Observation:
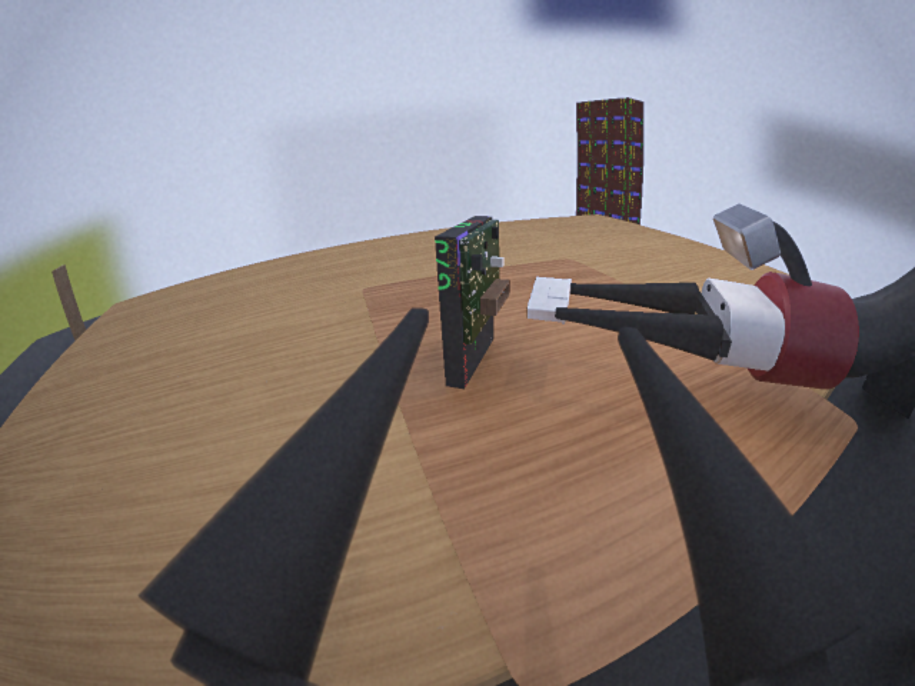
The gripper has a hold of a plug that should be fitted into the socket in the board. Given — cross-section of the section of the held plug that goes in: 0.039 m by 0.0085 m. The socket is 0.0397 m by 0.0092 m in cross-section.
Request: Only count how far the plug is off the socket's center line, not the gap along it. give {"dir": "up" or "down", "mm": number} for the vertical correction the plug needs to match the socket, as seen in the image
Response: {"dir": "down", "mm": 2.0}

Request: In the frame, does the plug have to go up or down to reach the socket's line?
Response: It has to go down in the frame.

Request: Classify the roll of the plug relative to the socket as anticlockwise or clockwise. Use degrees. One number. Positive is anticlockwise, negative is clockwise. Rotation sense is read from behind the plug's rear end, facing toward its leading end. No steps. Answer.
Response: 13.6

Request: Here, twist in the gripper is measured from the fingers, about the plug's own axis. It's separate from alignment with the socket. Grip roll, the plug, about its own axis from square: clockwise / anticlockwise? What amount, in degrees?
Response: 13.6° anticlockwise

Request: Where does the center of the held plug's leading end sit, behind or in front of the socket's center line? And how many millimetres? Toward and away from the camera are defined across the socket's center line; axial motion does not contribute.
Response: Can't tell exactly from this view: somewhere between 14.0 mm in front and 5.0 mm behind. I'd look again from closer, or from another side.
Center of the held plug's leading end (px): x=532, y=296
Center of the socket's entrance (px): x=503, y=296
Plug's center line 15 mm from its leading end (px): x=554, y=298
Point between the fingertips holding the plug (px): x=559, y=299
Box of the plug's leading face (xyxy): [526, 276, 536, 319]
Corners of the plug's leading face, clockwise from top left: x=536, y=276, x=536, y=286, x=526, y=319, x=526, y=308
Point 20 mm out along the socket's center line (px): x=531, y=299
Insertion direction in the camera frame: [-0.94, -0.12, 0.32]
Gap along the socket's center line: 21.4 mm
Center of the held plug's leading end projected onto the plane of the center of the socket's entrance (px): x=501, y=293
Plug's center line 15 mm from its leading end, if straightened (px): x=554, y=298
